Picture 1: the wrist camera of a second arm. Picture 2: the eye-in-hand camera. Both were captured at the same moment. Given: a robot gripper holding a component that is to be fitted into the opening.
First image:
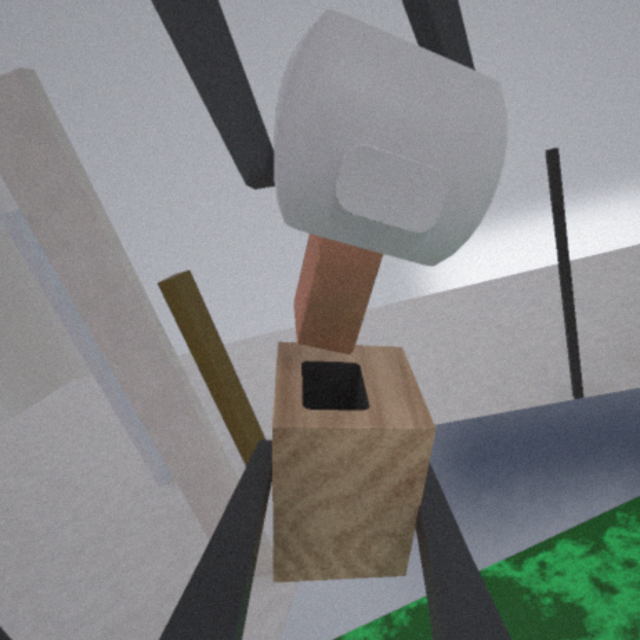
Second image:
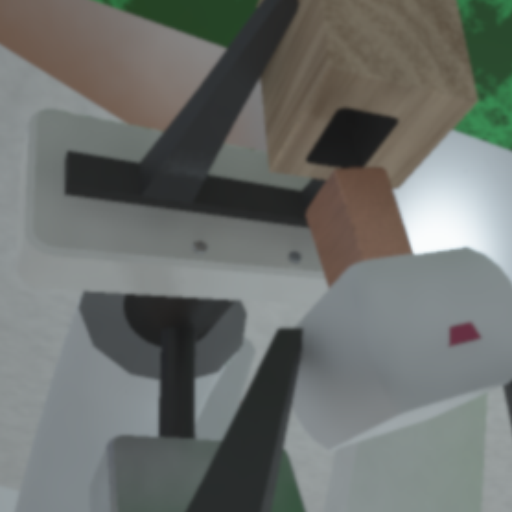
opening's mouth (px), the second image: [351, 141]
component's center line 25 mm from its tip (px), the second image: [374, 282]
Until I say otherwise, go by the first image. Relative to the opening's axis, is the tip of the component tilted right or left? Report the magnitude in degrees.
11° left
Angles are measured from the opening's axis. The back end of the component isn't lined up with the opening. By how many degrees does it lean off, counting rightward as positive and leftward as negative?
+11°
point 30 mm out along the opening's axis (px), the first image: [341, 271]
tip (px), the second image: [343, 189]
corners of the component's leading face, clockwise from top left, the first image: [293, 306], [340, 317], [351, 354], [297, 343]
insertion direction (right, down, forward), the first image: [-0.12, 0.84, 0.53]
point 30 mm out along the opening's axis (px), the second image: [365, 246]
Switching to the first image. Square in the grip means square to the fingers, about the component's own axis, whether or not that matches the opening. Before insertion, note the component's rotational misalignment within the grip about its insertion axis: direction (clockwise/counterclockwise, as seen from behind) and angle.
Clockwise, 23°
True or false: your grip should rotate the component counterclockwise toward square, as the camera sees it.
True
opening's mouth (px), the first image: [333, 383]
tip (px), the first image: [320, 329]
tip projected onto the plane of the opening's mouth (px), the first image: [318, 382]
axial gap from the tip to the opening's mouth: 0.0151 m
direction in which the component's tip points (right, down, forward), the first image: [-0.31, 0.81, 0.49]
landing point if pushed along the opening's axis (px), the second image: [336, 137]
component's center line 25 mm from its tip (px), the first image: [347, 229]
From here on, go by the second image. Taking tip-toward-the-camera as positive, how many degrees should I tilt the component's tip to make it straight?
-5 degrees
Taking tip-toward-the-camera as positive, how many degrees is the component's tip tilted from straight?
5 degrees
